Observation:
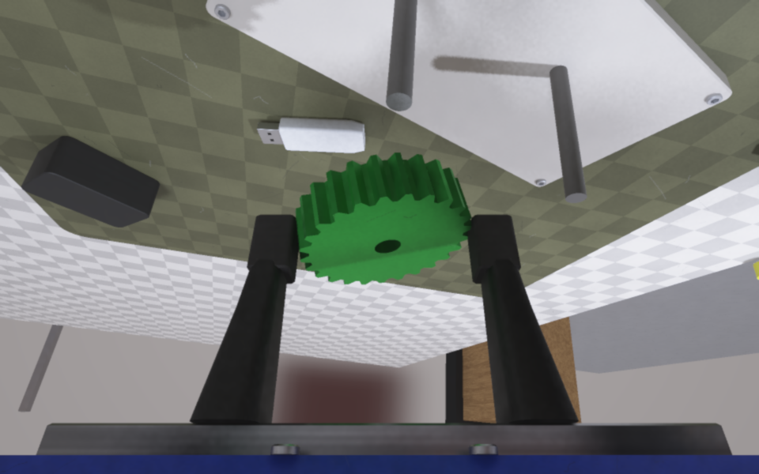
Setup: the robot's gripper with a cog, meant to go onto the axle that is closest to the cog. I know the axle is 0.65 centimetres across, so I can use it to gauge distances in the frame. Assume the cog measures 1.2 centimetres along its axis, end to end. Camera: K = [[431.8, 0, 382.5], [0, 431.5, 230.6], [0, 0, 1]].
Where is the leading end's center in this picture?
(379,208)
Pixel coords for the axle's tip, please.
(399,102)
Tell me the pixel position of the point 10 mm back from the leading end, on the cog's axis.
(386,241)
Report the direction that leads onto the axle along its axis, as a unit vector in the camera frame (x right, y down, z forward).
[0.07, -0.90, 0.43]
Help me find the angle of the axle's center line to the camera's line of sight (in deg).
48°
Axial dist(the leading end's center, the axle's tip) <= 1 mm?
No
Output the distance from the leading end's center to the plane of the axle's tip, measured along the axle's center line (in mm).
20.3 mm
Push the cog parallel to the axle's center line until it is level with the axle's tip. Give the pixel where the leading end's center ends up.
(384,146)
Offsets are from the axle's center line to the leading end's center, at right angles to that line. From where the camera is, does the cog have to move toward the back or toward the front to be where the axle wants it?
front
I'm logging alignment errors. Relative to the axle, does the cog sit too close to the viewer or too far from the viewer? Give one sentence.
It sits too far from the viewer.
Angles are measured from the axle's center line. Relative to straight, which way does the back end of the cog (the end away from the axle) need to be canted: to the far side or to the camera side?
Far side
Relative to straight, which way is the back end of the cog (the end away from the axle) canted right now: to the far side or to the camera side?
Camera side
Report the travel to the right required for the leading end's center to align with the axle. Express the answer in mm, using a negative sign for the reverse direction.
3.0
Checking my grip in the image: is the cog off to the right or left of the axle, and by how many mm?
Left, 3.0 mm
